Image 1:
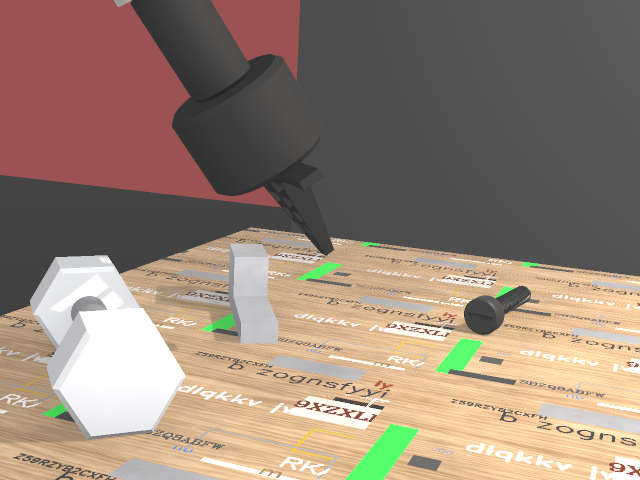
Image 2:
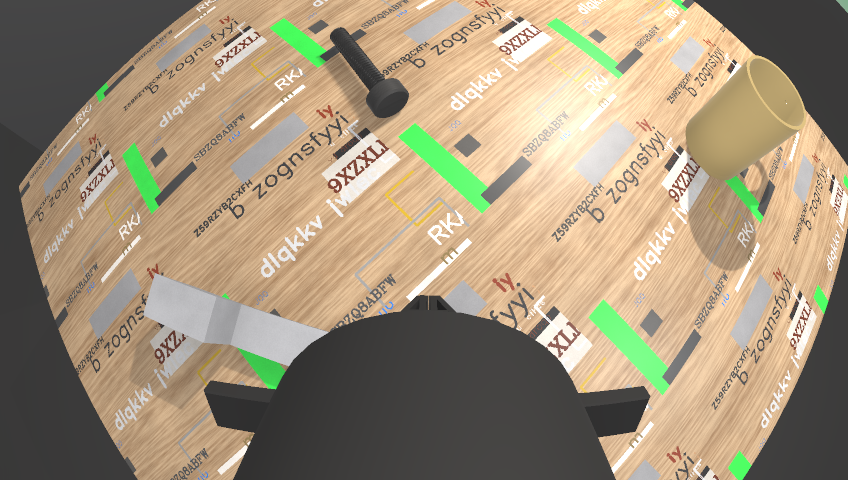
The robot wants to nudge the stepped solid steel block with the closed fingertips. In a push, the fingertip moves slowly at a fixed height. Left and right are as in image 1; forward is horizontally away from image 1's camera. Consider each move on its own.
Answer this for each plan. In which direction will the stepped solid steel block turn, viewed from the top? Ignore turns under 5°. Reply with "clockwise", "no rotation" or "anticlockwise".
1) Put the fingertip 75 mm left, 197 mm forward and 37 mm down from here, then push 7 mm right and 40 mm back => no rotation
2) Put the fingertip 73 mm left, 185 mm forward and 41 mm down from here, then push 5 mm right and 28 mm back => no rotation
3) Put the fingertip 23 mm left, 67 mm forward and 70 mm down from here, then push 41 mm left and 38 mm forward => clockwise
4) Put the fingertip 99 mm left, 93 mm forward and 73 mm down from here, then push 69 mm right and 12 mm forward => anticlockwise
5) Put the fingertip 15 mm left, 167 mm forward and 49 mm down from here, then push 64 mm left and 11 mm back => anticlockwise
